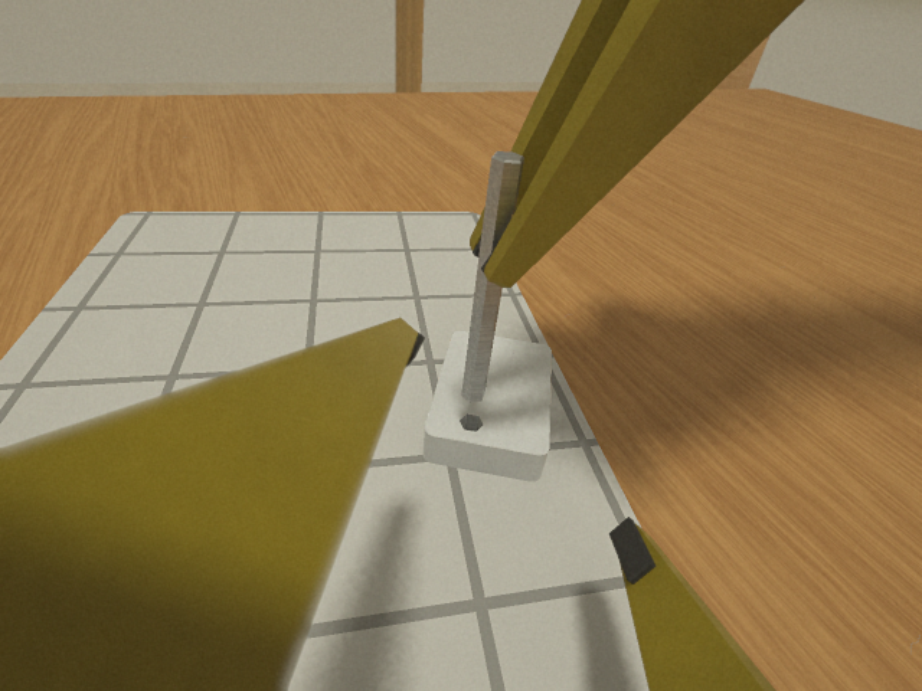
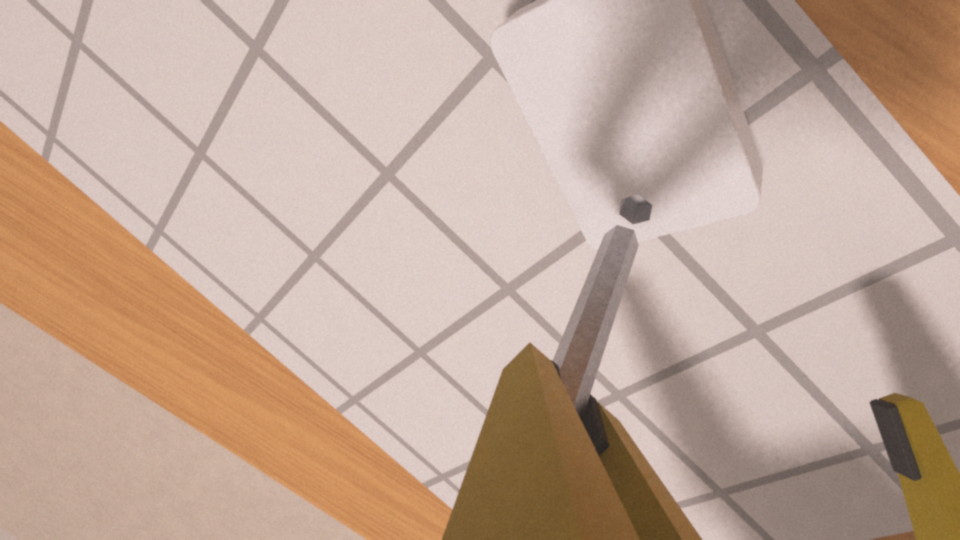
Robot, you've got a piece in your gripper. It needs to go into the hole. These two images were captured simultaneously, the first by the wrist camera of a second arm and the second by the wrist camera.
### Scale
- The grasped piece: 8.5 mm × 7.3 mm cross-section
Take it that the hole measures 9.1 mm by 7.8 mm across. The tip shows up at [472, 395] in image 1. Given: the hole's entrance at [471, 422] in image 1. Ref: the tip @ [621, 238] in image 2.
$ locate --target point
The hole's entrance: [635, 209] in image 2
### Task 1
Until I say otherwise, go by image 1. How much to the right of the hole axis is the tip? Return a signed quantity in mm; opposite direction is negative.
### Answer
-1
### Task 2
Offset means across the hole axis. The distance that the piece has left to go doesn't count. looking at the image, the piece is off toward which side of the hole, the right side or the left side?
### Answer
the left side
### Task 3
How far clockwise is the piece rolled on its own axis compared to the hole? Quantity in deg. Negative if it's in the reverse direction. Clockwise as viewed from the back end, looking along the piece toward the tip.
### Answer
-23
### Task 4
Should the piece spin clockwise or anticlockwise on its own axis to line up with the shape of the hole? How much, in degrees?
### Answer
Clockwise, 23 deg
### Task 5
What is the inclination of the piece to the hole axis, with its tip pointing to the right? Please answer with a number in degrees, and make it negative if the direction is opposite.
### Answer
0
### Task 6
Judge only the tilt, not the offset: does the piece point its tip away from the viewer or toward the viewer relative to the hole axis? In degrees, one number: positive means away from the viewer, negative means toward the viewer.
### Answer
0
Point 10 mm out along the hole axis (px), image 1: [474, 403]
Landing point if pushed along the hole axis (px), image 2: [632, 210]
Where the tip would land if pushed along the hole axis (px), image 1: [469, 422]
